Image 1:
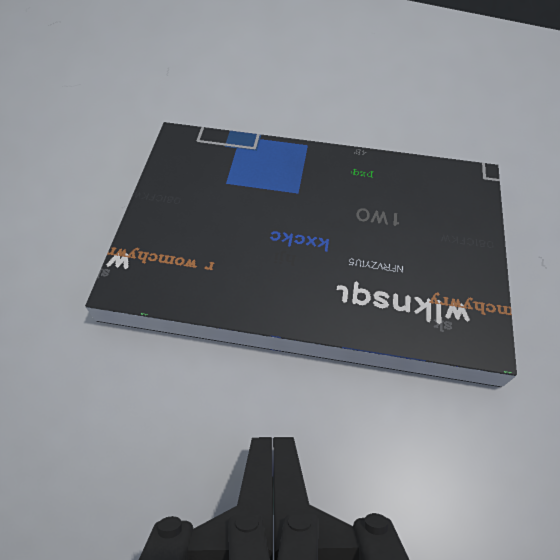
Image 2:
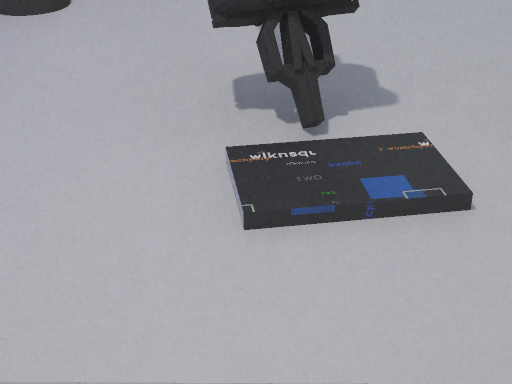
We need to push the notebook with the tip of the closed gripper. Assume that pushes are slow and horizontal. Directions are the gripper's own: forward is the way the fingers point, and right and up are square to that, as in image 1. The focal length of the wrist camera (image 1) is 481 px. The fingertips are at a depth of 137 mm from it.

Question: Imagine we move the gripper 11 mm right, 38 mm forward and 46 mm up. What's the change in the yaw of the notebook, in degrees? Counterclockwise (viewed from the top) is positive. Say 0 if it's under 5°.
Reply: 0

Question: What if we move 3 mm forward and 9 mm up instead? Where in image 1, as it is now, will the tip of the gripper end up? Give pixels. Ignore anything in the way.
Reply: [272, 429]
